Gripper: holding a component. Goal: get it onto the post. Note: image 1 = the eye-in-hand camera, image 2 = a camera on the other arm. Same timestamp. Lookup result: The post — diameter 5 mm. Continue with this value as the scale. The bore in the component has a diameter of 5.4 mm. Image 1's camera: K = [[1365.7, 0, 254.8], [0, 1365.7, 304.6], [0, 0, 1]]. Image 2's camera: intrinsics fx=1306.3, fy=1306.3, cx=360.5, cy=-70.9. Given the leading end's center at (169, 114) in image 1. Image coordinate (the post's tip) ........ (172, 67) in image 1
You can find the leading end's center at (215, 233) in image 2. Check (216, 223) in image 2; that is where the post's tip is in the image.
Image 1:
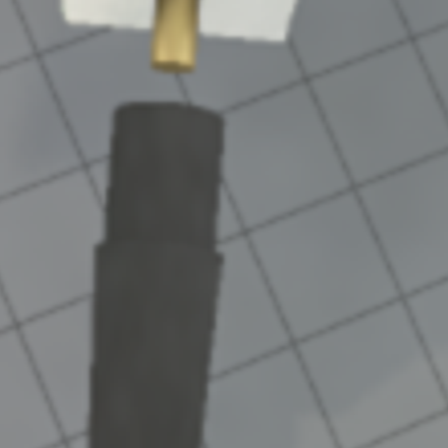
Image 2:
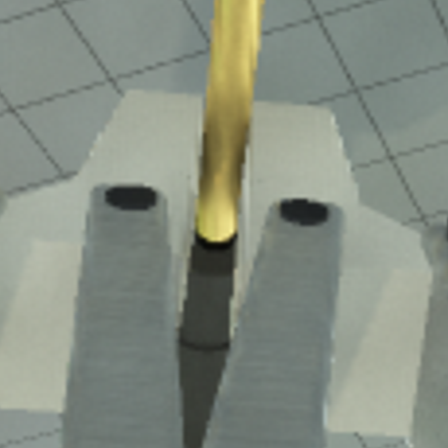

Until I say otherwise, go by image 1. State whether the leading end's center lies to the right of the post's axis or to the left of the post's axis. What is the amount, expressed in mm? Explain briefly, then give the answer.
Leading end at (169, 114), post at (172, 67)
Gap along the axis ≈ 4.8 mm
Pushed straight on, it lands at (172, 72)
Its miss has a component of 0.6 px right
Scale that way ≈ 9.03 px/mm
Offset = 0.6 / 9.03 = 0.1 mm
Answer: 0.1 mm right
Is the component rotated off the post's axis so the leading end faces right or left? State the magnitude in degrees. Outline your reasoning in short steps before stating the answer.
Leading end at (169, 114)
30 mm back along its center line: (149, 383)
If it were straight, that would be at (148, 383)
The difference has a component of 1.0 px right
At about 9.19 px/mm, that's 1.0 / 9.19 = 0.1 mm
Its rear end leans asin(0.1 / 30) = 0° that way
Answer: 0°
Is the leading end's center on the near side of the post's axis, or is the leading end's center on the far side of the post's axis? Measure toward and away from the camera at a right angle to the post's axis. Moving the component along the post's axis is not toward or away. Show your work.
Image 1: leading end at (169, 114), post at (172, 67)
Image 2: leading end at (215, 233), post at (216, 223)
Let g be the gap along the axis, d the offset away from image 1's camera, and s the offset to the right in image 1
s ≈ 0.1 mm
In image 1 it looks 5.2 mm out along the axis: 0.96 g + 0.27 d = 5.2
In image 2 it looks 1.2 mm out along the axis: 0.6 g - 0.8 d = 1.2
Solving: g = 4.8 mm, d = 2.1 mm
Answer: far side
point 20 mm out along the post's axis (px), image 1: (158, 246)
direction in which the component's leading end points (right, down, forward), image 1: [0.07, -0.99, 0.10]
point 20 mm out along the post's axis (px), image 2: (206, 316)
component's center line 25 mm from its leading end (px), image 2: (205, 342)
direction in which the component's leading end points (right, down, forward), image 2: [0.13, -0.75, -0.65]
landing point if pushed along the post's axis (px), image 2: (218, 210)
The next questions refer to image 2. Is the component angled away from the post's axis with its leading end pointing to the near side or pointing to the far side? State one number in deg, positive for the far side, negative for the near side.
0
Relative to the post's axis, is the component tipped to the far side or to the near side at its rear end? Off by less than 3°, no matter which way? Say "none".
none
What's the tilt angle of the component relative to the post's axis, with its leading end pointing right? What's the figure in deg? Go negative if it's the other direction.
0
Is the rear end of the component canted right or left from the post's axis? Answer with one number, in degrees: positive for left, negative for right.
0
